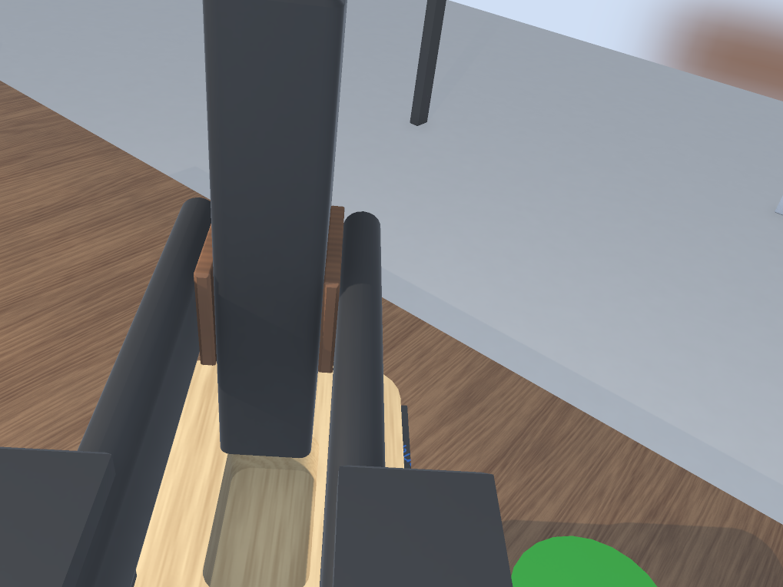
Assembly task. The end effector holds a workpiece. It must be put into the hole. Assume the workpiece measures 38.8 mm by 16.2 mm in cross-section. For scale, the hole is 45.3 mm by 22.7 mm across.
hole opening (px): (266, 502)
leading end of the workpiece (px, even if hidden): (276, 383)
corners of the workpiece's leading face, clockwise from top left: (251, 322), (318, 327), (306, 458), (223, 453)
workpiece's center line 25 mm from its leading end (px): (279, 282)
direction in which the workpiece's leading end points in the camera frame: [-0.12, 0.80, 0.58]
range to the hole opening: 17.2 cm
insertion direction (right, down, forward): [-0.12, 0.80, 0.58]
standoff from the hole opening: 0.040 m
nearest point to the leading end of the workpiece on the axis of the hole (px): (269, 379)
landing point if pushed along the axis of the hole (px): (272, 506)
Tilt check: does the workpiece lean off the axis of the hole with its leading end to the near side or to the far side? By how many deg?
0.0°
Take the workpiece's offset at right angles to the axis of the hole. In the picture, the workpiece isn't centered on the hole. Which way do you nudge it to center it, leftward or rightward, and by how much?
Leftward, 1 mm
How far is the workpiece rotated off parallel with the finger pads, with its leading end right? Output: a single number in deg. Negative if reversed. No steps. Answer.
-0.5
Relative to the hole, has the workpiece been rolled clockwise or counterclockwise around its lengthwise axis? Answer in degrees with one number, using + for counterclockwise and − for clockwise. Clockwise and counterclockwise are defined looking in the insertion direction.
0.0
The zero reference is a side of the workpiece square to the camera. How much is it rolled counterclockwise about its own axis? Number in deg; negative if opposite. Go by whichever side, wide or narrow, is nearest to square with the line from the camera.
-5.0
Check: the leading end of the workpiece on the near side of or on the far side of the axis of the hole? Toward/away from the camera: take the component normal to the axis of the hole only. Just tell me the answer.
near side
